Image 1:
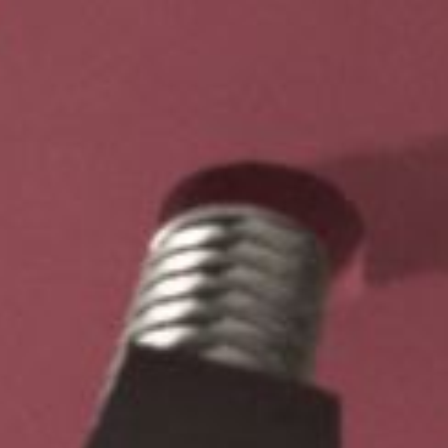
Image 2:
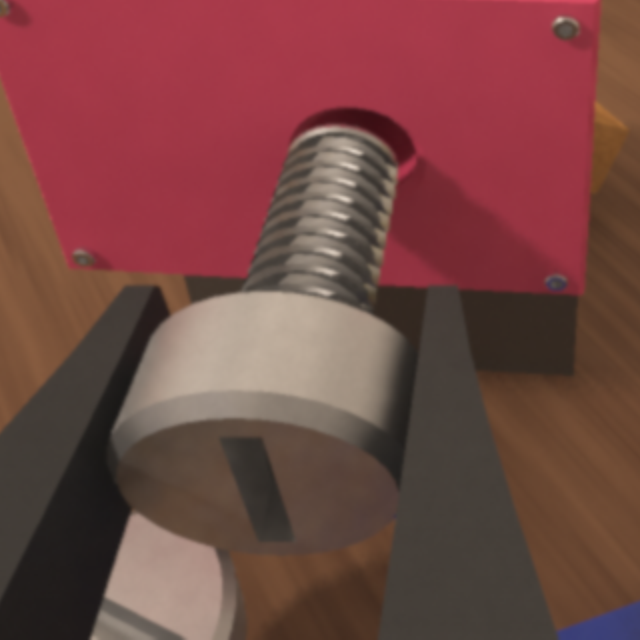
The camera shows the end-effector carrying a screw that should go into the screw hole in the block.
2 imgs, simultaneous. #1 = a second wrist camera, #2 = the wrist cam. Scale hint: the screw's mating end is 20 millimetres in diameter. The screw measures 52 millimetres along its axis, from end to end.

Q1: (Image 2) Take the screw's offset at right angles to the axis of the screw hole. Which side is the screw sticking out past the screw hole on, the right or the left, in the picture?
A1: left

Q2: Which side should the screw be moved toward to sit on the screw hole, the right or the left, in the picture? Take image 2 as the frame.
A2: right

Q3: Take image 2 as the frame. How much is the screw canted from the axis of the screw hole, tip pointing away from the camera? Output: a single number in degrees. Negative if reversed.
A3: -2.5

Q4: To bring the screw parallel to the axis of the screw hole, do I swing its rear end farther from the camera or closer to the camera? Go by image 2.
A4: closer

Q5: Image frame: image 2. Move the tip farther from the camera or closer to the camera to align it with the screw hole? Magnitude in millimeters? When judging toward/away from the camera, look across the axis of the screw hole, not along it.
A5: 1 mm farther

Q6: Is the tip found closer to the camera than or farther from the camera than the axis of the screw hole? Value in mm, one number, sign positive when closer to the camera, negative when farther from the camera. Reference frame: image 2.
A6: +1

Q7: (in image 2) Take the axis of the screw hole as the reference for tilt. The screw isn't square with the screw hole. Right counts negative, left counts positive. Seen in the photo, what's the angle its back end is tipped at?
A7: -3.8°

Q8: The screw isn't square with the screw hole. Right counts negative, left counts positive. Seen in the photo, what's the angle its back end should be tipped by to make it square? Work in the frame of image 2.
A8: 3.8°
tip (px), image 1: (242, 263)
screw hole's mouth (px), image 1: (269, 241)
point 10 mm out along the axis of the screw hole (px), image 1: (245, 315)
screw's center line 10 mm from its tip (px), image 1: (223, 337)
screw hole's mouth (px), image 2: (357, 160)
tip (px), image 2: (343, 162)
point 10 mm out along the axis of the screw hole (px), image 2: (342, 203)
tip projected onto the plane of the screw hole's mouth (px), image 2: (347, 151)
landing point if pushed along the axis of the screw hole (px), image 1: (248, 244)

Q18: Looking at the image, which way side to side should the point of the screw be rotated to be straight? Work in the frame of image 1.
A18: Right
